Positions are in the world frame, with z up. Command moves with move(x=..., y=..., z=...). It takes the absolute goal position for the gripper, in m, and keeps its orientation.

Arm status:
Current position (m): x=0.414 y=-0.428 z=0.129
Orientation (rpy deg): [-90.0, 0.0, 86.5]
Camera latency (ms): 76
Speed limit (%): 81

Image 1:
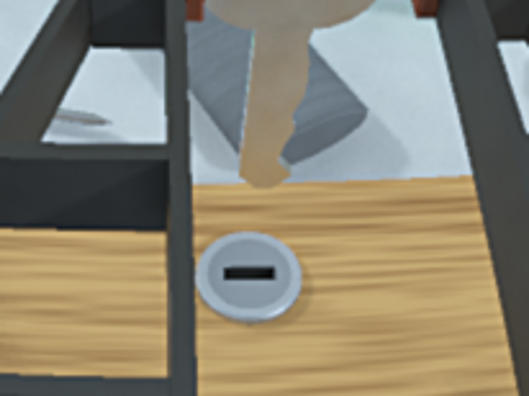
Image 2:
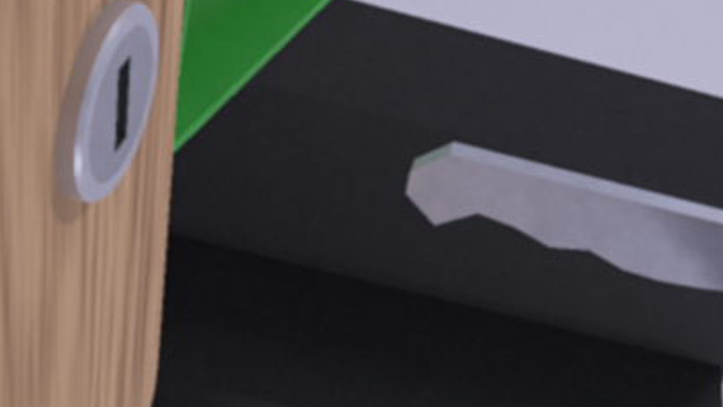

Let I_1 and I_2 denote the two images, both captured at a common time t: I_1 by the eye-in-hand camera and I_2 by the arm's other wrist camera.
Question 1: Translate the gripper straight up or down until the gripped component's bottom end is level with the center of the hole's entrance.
move(x=0.414, y=-0.428, z=0.104)

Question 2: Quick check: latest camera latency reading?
76 ms

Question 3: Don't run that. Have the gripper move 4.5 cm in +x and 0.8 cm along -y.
move(x=0.459, y=-0.436, z=0.129)
